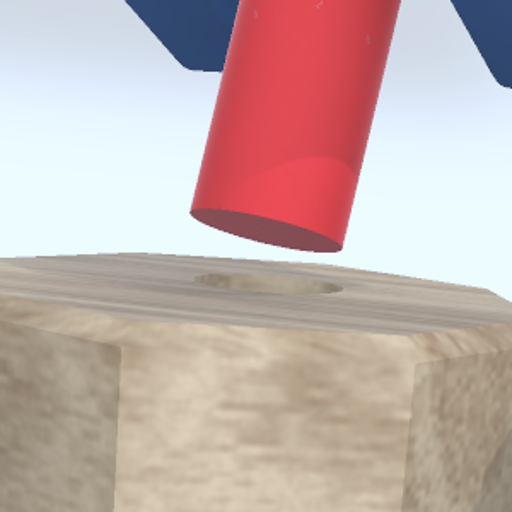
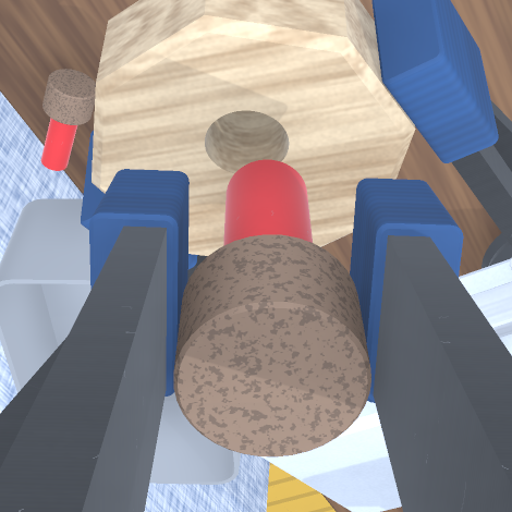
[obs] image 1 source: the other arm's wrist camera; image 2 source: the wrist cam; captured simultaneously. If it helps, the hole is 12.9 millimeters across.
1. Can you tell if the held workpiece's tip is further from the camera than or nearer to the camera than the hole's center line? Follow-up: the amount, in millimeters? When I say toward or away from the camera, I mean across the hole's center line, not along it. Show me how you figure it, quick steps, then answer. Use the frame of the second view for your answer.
The second view: leading end at x=266, y=196, hole at x=246, y=144
The first view: leading end at x=266, y=231, hole at x=268, y=283
Let g be the gap along the axis, d the offset away from the second view's camera, and s the offset to the right in the second view
s ≈ 3.2 mm
In the second view it looks 7.9 mm out along the axis: 0.66 g + 0.75 d - 0.01 s = 7.9
In the first view it looks 4.1 mm out along the axis: 0.99 g - 0.1 d - 0.06 s = 4.1
Solving: g = 5.0 mm, d = 6.2 mm
Answer: 6.2 mm further
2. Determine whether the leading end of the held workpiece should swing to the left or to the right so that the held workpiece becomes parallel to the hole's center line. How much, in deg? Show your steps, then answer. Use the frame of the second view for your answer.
Leading end at x=266, y=196
30 mm back along its center line: x=270, y=305
If it were straight, that would be at x=265, y=354
The difference has a component of 3.0 px to the right
At about 7.69 px/mm, that's 3.0 / 7.69 = 0.4 mm
Its back end leans asin(0.4 / 30) = 1° that way, so its leading end points to the left
Answer: 1° right
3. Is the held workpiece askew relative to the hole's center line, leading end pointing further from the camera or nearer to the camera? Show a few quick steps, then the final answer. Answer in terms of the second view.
If it were straight, the held workpiece would be seen about 44° from end-on
It's seen about 27° from end-on
Its back end leans 44 - 27 = 17° nearer to the camera, so its leading end points further from the camera
Answer: further
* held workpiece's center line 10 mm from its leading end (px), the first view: x=294, y=109
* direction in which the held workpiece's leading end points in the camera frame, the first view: [-0.23, 0.97, 0.01]
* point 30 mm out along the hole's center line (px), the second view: x=242, y=295
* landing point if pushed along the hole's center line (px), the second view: x=266, y=174
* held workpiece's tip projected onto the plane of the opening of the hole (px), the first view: x=261, y=293
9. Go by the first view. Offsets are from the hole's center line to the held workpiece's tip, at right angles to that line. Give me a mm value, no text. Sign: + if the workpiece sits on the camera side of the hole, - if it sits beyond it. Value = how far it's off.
7.0
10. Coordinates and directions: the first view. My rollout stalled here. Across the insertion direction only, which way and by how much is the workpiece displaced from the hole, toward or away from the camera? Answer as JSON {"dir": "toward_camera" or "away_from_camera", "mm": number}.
{"dir": "toward_camera", "mm": 7.0}
